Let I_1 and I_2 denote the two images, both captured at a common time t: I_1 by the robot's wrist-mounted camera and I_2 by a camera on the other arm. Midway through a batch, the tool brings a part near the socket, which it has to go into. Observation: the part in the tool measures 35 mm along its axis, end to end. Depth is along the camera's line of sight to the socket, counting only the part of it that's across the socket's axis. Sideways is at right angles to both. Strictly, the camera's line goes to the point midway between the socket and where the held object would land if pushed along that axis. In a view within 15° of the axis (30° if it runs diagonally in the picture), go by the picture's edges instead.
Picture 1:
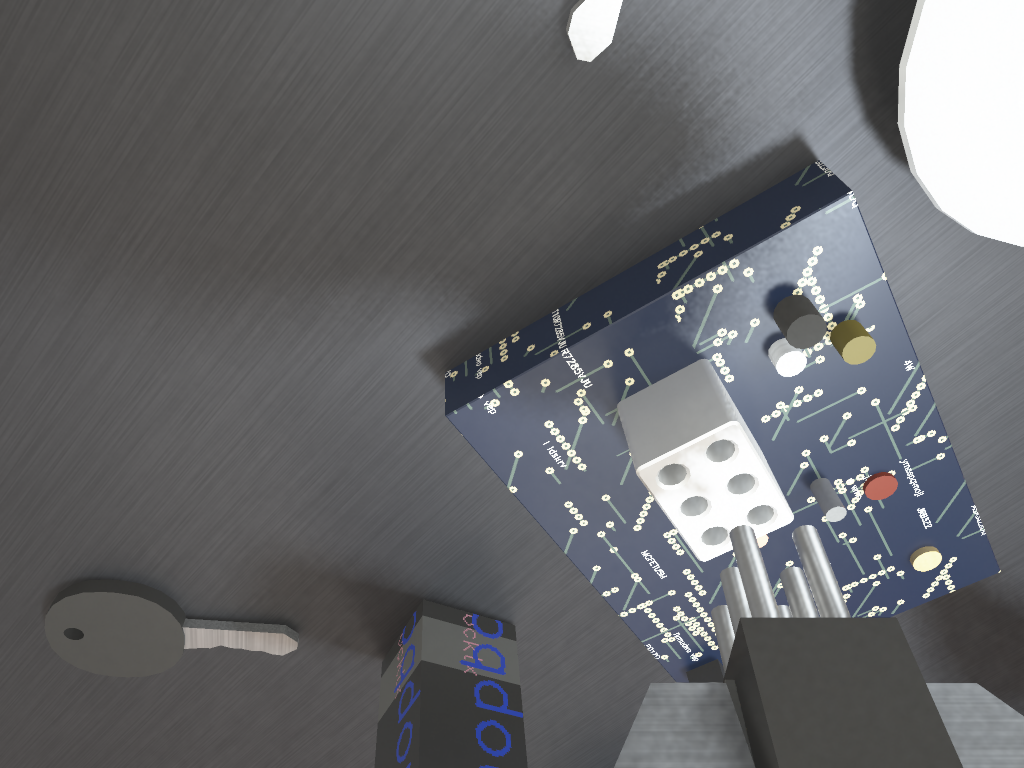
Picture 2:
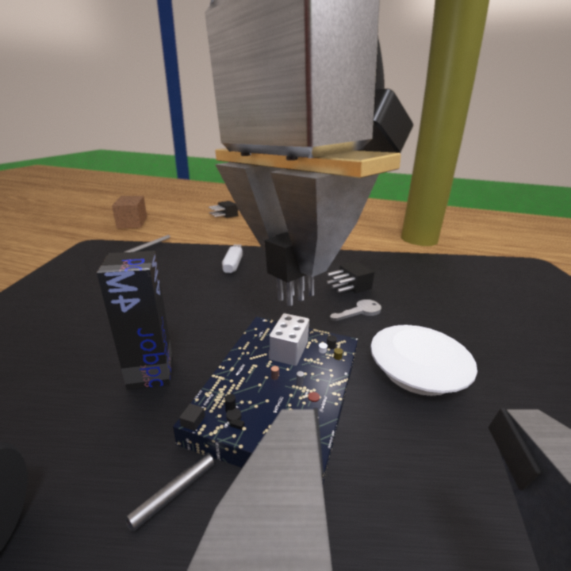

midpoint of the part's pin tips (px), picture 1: [761, 574]
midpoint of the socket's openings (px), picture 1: [718, 497]
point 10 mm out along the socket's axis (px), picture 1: [737, 544]
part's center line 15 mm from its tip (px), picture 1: [791, 674]
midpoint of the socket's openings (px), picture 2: [290, 326]
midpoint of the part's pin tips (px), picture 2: [296, 296]
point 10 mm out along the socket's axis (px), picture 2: [290, 312]
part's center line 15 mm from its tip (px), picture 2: [295, 272]
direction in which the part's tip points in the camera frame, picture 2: [0.05, 0.89, 0.45]
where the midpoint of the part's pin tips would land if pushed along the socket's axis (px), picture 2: [294, 324]
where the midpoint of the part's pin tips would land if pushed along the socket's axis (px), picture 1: [722, 480]

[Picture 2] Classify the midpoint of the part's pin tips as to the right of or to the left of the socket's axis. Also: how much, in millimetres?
2.7 mm right

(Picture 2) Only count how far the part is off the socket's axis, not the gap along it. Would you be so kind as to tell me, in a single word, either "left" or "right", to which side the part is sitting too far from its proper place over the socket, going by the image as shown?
right

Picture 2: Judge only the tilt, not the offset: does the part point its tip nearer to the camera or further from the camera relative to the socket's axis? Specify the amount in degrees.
1 degree nearer

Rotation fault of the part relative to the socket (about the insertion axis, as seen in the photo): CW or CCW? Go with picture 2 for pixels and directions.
CW

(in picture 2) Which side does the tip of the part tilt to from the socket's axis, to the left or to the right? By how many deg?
5 degrees right

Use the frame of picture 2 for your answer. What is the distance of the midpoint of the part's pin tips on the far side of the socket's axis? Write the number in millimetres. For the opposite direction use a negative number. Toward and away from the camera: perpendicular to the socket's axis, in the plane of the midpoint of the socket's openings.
2.2
